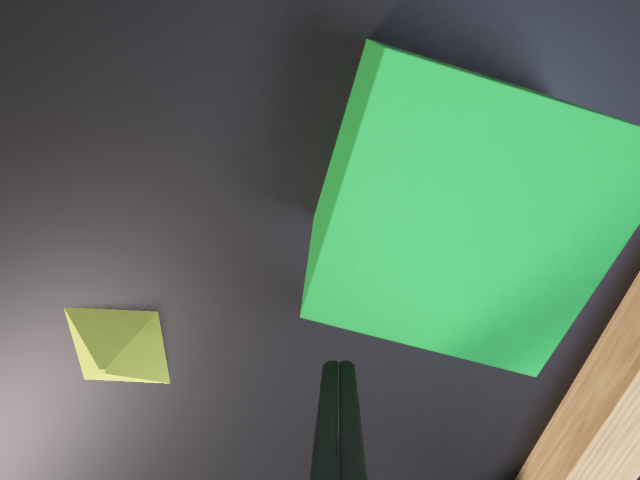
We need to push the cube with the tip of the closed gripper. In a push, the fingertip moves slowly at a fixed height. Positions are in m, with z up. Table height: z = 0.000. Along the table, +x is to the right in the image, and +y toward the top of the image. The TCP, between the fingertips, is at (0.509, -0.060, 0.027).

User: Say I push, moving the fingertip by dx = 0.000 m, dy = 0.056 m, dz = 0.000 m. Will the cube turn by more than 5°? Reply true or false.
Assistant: true
